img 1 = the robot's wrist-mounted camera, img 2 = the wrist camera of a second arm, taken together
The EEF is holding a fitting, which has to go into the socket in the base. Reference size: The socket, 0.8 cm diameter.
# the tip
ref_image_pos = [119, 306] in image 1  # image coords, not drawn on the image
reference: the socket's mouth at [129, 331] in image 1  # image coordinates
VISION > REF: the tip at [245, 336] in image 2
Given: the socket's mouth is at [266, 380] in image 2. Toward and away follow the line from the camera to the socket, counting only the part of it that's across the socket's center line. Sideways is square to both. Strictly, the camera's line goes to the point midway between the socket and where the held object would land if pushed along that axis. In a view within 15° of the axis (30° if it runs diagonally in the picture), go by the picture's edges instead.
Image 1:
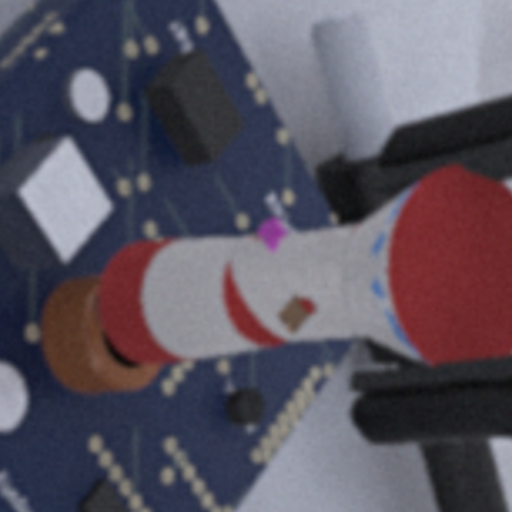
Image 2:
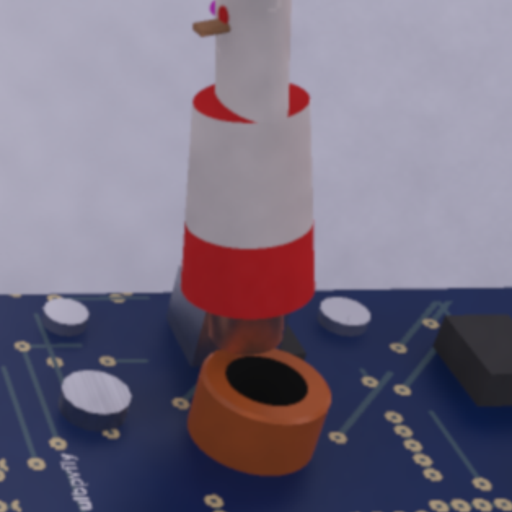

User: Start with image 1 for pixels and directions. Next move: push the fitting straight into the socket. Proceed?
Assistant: No. Swing the fitting's back end 12 degrees away from the viewer, pivoting on its tip. Move the fitting 0.0027 m toward the bottom of the picture and 0.0033 m away from the viewer. Then slide it straight in.
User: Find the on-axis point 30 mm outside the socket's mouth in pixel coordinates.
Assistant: [344, 308]
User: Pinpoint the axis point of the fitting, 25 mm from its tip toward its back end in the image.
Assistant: [260, 292]
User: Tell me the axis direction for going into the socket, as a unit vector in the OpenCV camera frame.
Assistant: [-0.75, -0.04, 0.66]
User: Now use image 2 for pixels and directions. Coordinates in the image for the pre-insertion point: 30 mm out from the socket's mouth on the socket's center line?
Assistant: [348, 115]
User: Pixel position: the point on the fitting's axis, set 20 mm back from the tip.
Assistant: [249, 159]
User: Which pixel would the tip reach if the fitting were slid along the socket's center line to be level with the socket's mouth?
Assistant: [240, 355]
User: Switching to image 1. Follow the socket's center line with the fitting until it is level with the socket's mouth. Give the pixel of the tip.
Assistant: [103, 308]
